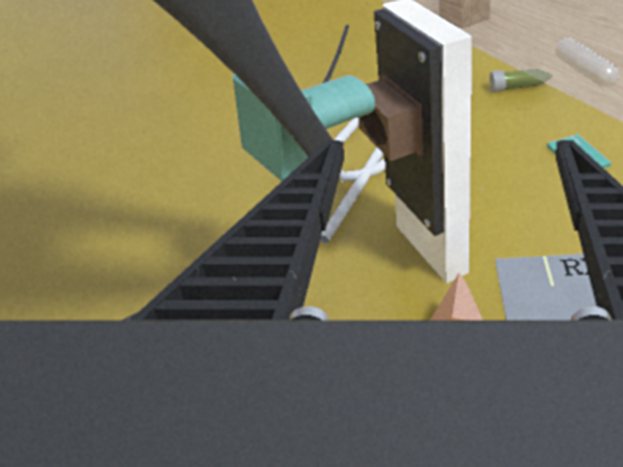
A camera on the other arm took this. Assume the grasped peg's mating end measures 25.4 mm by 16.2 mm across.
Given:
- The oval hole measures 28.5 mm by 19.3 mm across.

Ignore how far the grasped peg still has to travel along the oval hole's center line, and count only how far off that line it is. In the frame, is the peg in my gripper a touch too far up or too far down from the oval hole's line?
up
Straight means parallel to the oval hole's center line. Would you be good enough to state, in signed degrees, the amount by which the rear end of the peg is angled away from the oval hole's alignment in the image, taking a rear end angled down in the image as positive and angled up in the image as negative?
+2.4°
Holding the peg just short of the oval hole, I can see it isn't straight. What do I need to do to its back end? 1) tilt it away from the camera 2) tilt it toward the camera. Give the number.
1
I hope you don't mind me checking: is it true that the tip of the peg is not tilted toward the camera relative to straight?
Yes
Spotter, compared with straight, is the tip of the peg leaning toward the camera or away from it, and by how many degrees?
Away from the camera, 10.6°
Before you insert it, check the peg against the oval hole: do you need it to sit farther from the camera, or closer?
Farther
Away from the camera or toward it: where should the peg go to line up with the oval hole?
Away from it
